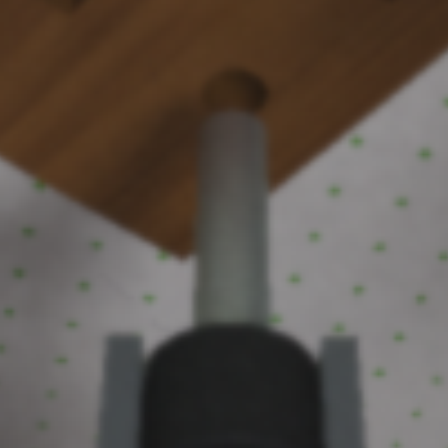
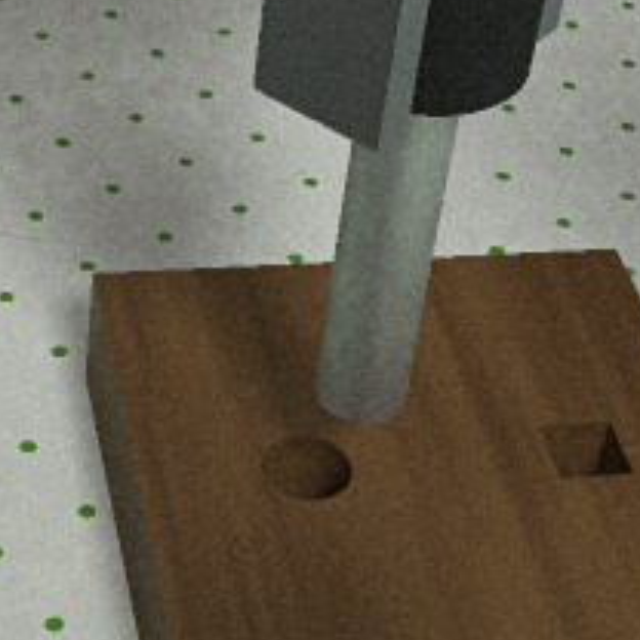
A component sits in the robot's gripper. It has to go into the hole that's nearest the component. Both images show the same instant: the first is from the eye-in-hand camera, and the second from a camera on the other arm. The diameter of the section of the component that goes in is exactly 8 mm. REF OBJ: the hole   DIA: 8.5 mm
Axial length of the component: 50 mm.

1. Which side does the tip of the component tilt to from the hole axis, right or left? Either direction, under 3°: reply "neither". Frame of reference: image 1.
neither
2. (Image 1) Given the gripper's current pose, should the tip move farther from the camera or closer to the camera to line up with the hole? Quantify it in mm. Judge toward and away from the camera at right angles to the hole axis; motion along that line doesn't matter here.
4.0 mm farther
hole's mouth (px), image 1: (234, 94)
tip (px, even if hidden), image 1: (232, 128)
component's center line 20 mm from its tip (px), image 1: (232, 254)
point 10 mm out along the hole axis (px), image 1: (234, 149)
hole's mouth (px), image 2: (306, 467)
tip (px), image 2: (358, 401)
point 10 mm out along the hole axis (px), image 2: (319, 386)
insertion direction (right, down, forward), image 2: [-0.08, 0.78, 0.62]
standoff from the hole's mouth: 10.6 mm
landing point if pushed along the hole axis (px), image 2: (343, 488)
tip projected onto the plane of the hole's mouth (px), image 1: (233, 70)
